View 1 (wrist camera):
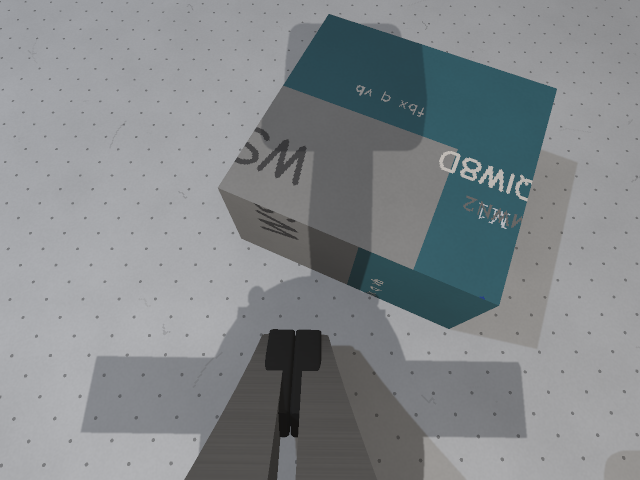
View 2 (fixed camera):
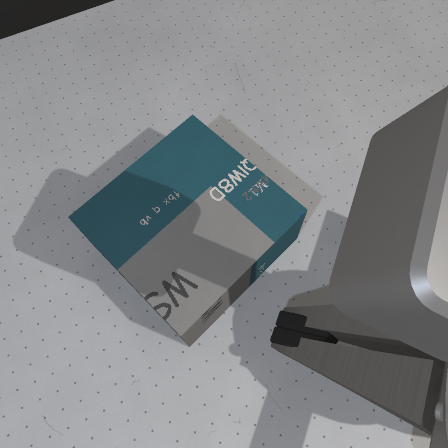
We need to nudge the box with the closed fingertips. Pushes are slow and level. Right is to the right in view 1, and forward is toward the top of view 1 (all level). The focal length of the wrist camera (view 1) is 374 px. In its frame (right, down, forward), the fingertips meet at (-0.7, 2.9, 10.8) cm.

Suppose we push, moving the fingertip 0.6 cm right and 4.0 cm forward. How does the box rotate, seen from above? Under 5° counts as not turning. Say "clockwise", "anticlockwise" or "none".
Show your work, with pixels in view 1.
The push goes from (295, 341) to (316, 215).
In view 1, it goes mostly up.
The center of mass is at (387, 169). Projected to the push's height, it's at (384, 178).
The push's line passes left of the center of mass.
Pushing up, left of the center of mass, turns it clockwise.
Answer: clockwise

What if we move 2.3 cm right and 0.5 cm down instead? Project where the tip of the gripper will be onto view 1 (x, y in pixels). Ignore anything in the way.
(373, 343)

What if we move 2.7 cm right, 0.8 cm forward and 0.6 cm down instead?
(384, 317)
